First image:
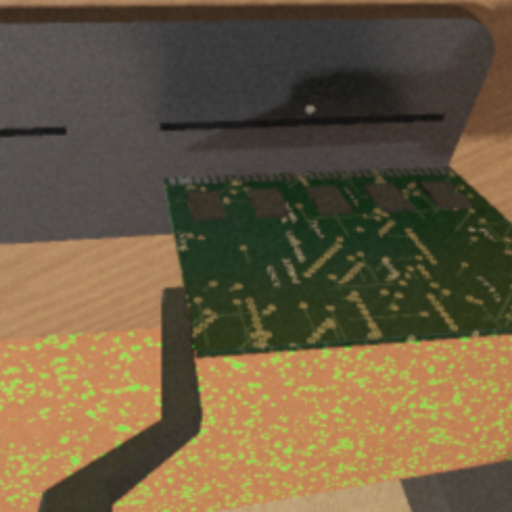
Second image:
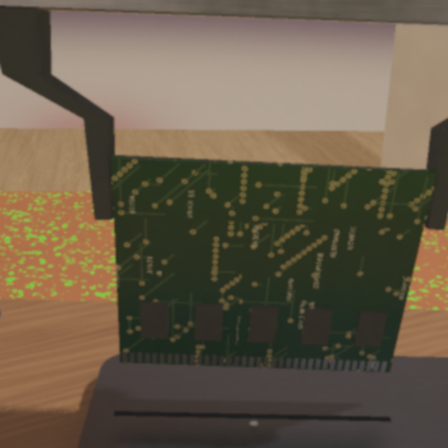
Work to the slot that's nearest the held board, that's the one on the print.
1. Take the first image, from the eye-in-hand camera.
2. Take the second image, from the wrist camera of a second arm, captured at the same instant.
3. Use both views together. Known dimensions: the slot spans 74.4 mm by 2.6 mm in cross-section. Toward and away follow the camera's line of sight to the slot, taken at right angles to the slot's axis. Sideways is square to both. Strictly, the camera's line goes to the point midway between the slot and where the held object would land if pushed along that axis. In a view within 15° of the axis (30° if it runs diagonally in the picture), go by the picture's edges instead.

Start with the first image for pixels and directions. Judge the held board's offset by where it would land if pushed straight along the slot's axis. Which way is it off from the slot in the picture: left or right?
Left
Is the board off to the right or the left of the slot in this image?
The left
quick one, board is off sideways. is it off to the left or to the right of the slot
to the left
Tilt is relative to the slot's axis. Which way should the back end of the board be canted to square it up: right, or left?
It should be canted left.
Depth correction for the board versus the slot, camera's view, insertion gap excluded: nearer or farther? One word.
nearer
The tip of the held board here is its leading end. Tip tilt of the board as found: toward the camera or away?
As found, the tip is tilted 13° away from the camera.
